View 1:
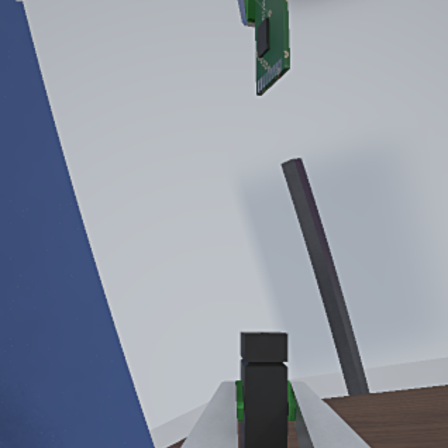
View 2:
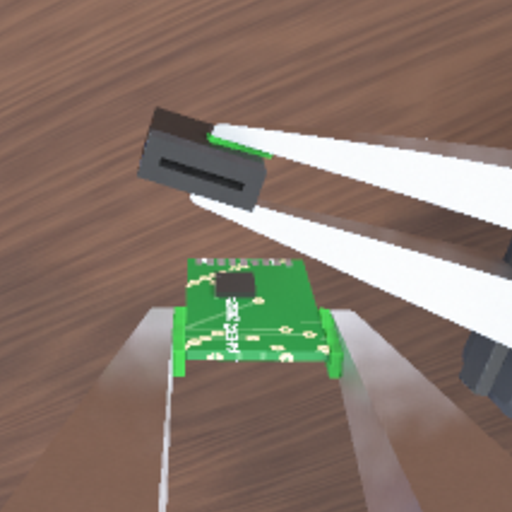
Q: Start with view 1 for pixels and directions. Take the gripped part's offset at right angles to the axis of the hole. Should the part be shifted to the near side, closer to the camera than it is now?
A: No
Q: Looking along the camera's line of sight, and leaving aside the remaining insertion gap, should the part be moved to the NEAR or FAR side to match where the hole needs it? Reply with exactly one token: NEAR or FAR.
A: FAR
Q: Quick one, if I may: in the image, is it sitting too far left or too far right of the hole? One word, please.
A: right
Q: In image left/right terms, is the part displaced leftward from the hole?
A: No
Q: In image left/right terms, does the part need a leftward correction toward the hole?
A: Yes
